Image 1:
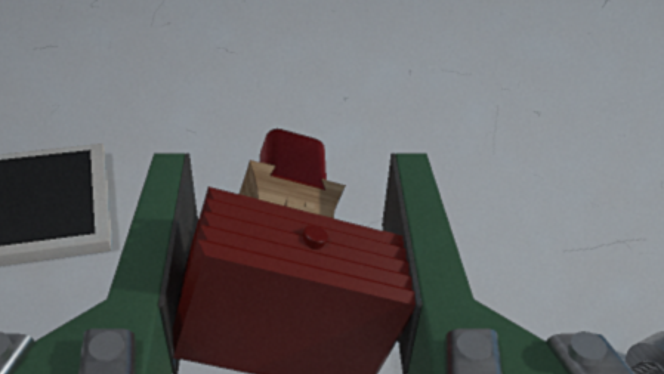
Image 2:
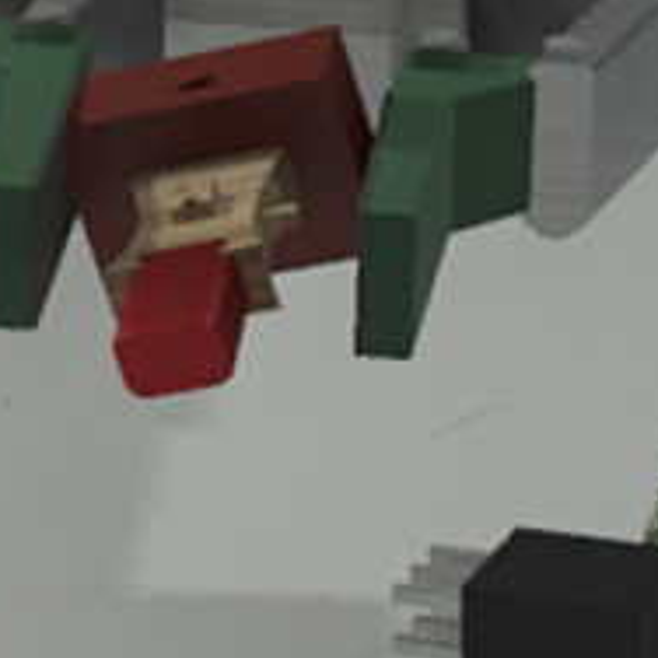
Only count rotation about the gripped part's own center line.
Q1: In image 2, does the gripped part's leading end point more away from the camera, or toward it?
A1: toward
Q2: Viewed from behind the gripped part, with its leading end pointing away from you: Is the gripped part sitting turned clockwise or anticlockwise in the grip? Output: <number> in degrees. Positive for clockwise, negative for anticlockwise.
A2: 17
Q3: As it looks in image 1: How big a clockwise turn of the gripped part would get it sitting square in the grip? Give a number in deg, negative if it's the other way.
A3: -17
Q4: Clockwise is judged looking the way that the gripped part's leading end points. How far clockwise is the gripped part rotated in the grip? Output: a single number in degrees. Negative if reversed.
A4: 17
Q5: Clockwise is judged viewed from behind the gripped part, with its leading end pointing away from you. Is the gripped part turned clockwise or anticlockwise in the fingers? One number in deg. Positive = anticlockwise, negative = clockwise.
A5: -17
